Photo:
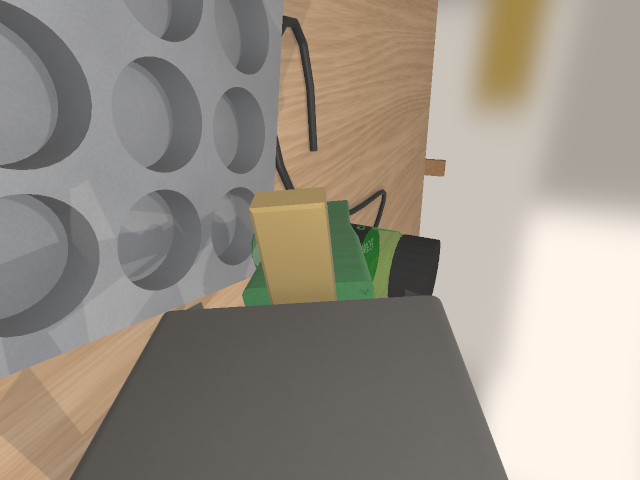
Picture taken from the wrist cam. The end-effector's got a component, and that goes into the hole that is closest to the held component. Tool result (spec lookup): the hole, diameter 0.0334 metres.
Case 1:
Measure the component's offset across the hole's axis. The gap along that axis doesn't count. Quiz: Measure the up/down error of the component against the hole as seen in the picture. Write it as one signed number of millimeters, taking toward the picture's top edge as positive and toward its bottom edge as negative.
-4 mm
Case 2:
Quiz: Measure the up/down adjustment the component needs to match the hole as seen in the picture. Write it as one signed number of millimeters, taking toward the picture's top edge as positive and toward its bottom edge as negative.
+4 mm
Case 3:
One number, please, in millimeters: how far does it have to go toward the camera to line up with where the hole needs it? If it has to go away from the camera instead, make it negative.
+2 mm
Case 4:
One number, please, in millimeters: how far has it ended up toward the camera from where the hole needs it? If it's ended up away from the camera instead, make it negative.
-2 mm
